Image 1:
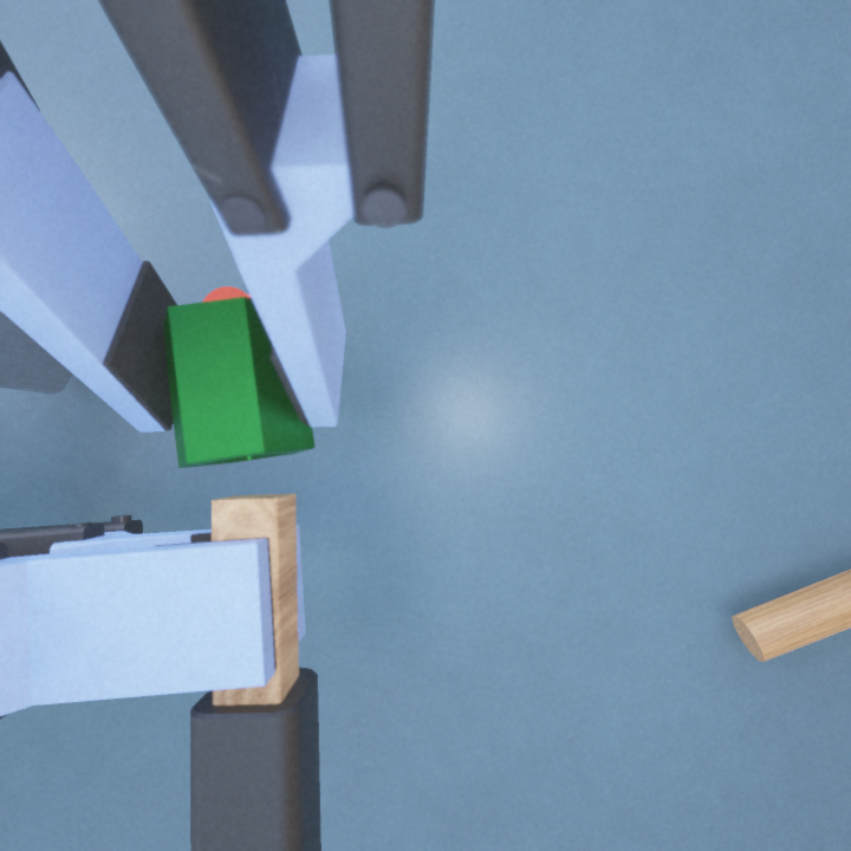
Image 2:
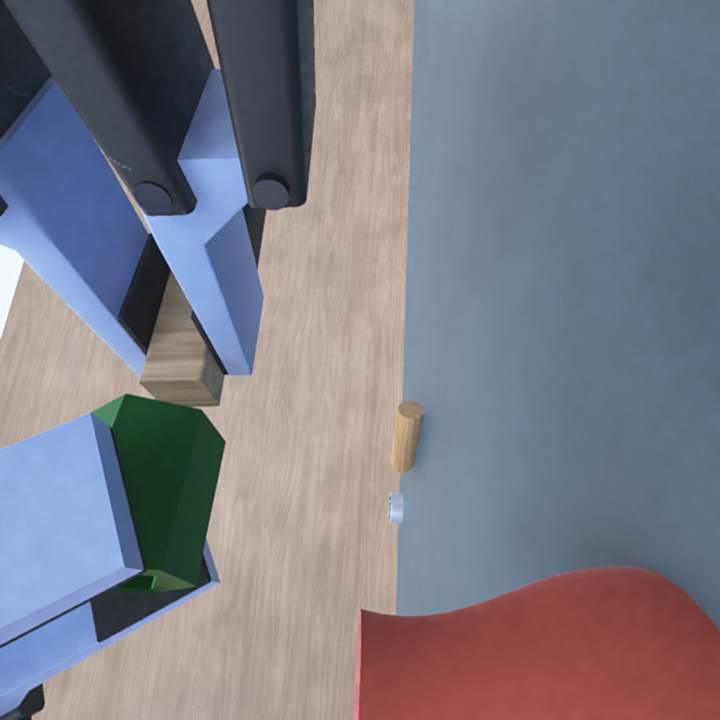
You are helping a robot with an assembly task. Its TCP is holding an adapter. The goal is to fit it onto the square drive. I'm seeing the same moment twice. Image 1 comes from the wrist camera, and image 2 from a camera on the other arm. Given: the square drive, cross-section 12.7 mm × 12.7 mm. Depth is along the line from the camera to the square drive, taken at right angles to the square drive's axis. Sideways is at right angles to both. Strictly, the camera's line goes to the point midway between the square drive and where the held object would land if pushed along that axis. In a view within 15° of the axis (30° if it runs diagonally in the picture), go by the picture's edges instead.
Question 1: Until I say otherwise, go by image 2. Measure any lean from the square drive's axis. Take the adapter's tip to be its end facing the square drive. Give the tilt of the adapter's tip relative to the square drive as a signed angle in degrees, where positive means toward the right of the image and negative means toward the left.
+3°
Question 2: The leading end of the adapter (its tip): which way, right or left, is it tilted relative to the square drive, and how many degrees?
Right, 3°
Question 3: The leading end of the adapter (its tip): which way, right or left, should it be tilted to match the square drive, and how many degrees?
Left, 3°
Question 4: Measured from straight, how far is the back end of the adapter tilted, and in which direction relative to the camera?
6°, toward the camera
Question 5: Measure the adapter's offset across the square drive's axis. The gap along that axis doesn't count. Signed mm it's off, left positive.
3 mm
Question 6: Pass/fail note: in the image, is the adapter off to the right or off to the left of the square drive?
Off to the left
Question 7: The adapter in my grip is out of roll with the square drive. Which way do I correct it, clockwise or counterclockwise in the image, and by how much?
Counterclockwise, by 27°.
